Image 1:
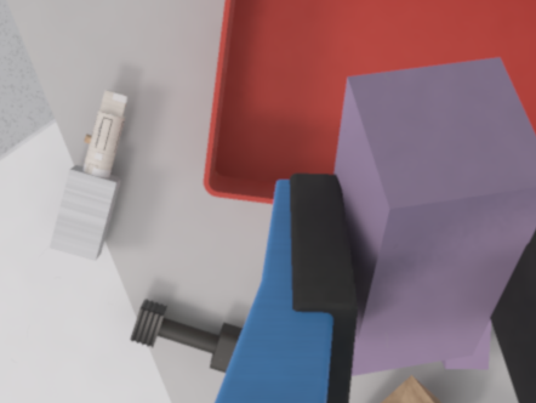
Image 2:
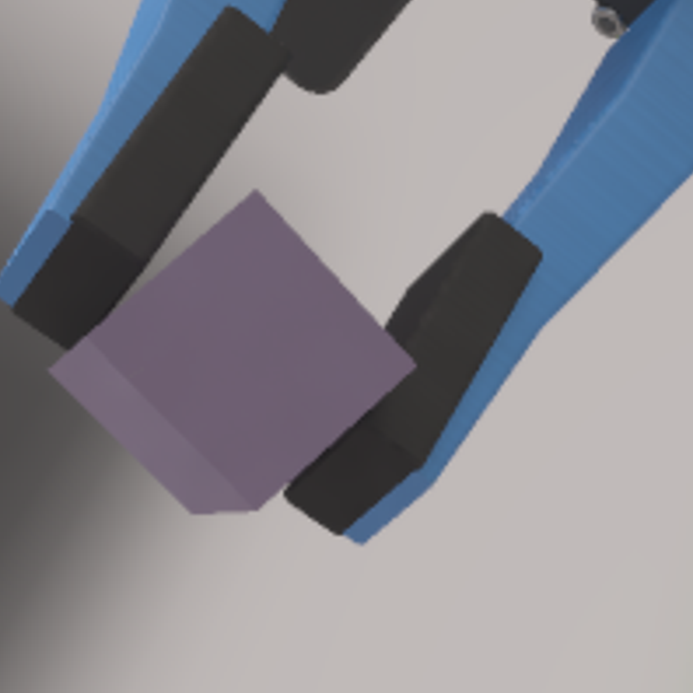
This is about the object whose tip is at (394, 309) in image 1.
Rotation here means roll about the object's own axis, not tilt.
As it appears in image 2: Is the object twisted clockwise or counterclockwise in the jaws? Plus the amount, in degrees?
clockwise, 12 degrees

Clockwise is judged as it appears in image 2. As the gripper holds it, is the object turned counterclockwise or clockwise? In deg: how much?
clockwise, 12 degrees

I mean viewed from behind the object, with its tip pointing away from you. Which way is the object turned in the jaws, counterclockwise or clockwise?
counterclockwise
